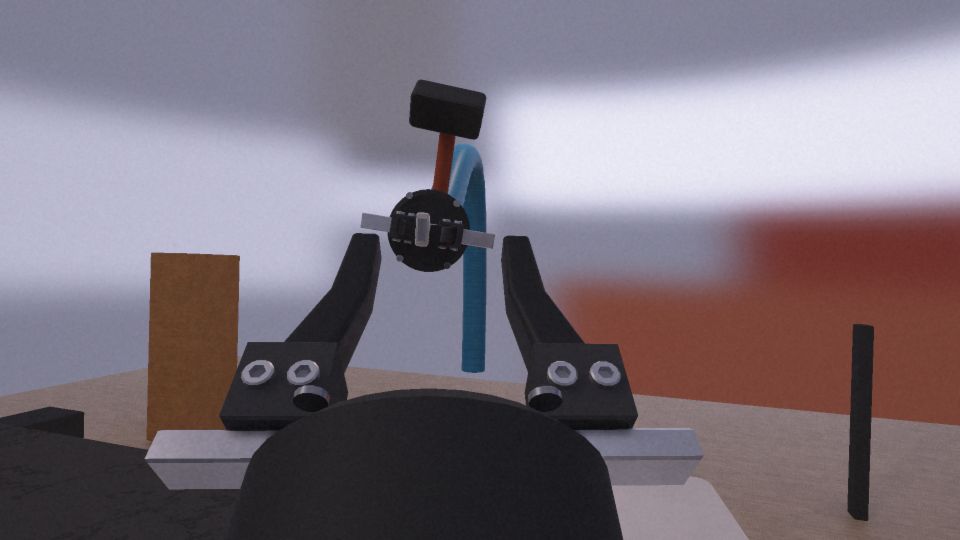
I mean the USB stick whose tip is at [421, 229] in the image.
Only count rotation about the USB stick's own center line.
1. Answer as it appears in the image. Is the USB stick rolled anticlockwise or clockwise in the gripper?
Anticlockwise
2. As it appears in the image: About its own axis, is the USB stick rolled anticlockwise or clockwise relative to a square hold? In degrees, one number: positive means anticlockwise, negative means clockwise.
+6
